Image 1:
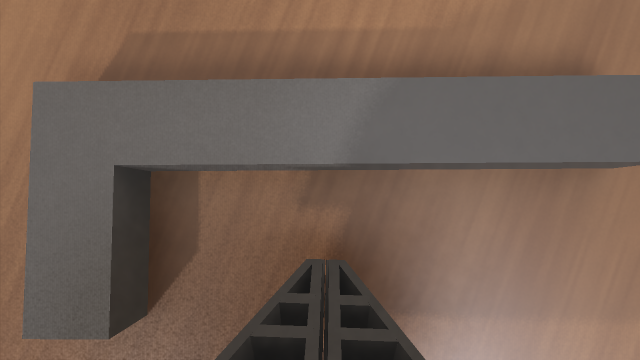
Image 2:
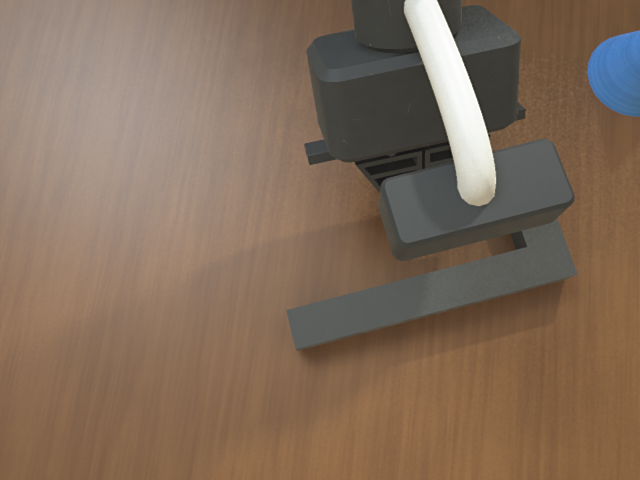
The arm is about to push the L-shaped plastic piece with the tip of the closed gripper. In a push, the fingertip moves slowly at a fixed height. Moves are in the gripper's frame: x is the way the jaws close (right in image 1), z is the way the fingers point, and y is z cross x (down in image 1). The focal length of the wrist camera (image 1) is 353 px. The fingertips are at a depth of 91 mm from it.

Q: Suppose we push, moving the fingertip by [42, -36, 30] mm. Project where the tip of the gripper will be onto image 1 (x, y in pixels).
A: [488, 96]

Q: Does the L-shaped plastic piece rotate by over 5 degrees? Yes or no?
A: Yes

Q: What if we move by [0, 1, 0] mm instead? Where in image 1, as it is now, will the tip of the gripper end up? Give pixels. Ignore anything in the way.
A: [325, 273]
